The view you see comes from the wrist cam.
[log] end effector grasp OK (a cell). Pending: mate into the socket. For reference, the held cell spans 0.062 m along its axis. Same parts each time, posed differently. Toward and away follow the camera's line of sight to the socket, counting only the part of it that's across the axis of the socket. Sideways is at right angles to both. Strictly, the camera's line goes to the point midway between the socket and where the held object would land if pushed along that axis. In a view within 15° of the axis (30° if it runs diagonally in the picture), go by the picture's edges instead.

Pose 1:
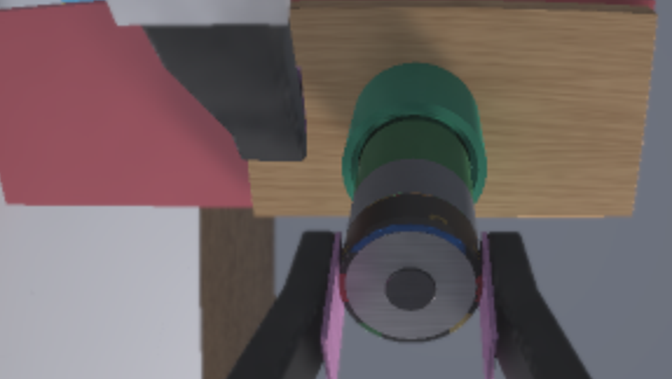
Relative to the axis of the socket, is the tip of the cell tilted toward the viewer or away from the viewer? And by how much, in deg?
0 degrees

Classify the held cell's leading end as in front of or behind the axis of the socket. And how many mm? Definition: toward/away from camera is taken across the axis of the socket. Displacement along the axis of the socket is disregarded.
0.0 mm

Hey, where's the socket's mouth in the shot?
[414, 170]

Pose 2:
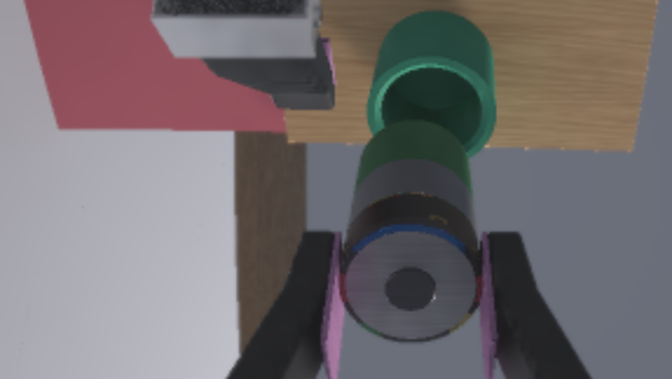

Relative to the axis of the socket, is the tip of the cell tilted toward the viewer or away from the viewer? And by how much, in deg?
10 degrees away

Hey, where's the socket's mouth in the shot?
[431, 115]

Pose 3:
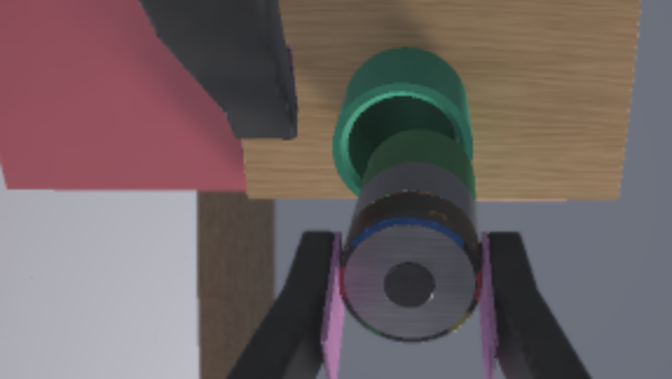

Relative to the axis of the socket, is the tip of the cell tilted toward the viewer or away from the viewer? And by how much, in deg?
4 degrees away

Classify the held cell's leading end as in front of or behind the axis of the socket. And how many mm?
5.9 mm behind

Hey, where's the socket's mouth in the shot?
[402, 150]

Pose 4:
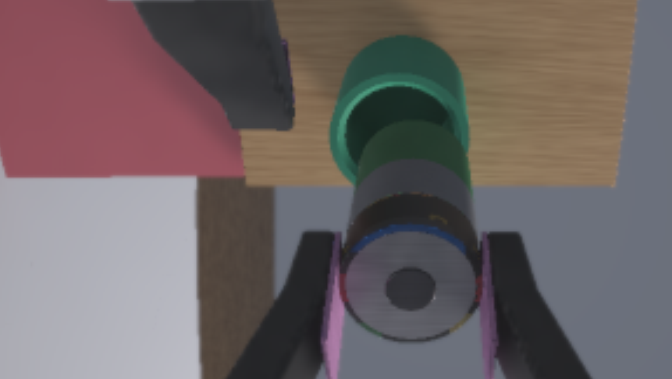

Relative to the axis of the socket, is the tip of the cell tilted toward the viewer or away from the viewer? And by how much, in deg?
2 degrees away

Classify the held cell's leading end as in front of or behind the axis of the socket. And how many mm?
4.8 mm behind

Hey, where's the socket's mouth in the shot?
[399, 139]

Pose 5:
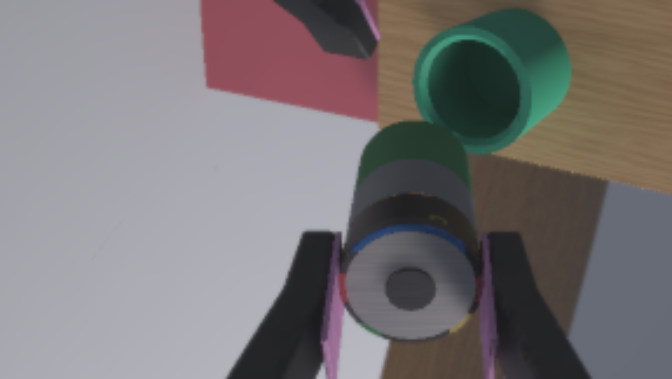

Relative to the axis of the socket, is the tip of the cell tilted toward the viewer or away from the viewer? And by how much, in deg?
23 degrees away

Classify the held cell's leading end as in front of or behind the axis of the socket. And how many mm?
10.3 mm behind

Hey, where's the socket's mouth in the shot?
[469, 91]

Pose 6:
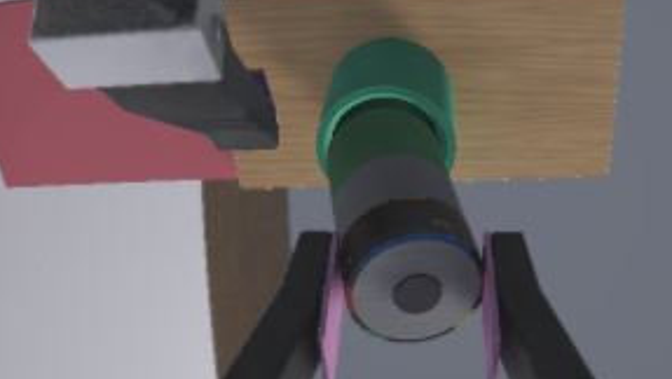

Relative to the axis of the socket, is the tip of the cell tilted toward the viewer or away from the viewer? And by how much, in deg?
1 degree away

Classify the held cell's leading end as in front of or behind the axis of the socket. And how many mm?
3.4 mm in front

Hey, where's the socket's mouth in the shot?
[385, 149]

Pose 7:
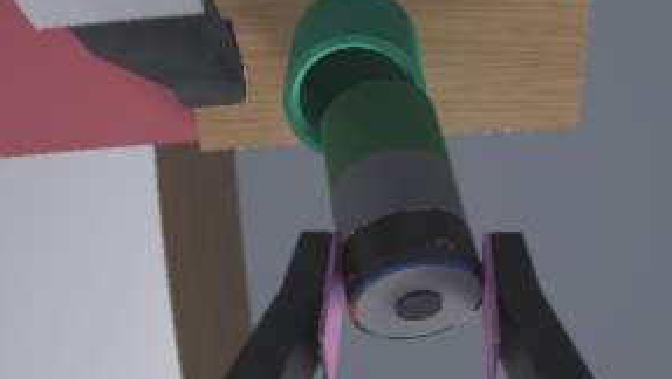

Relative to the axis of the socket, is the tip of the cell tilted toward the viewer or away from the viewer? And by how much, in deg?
13 degrees toward

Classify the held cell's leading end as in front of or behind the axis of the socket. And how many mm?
0.6 mm in front

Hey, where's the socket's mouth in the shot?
[354, 101]

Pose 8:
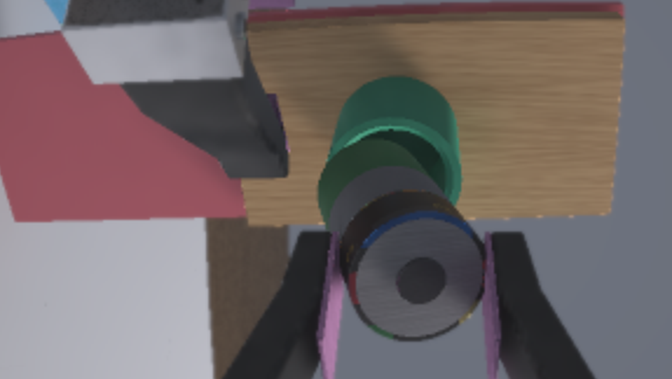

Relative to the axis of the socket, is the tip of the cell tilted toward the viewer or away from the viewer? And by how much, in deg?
10 degrees away

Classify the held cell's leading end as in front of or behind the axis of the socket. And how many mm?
1.9 mm in front

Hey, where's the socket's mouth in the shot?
[392, 181]
